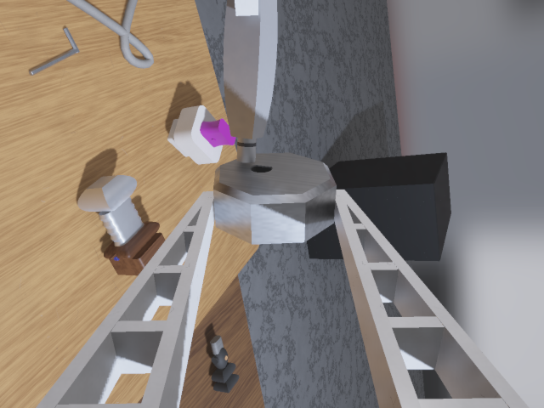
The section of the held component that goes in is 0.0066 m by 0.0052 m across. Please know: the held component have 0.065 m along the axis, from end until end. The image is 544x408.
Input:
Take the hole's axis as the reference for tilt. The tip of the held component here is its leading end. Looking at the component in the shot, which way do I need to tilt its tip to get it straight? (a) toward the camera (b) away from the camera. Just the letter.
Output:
b
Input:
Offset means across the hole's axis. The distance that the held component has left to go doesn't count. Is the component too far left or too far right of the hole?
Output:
left
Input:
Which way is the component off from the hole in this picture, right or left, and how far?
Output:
Left, 5.2 mm
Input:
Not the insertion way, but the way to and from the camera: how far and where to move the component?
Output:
4.6 mm closer to the camera
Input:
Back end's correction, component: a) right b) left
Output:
b
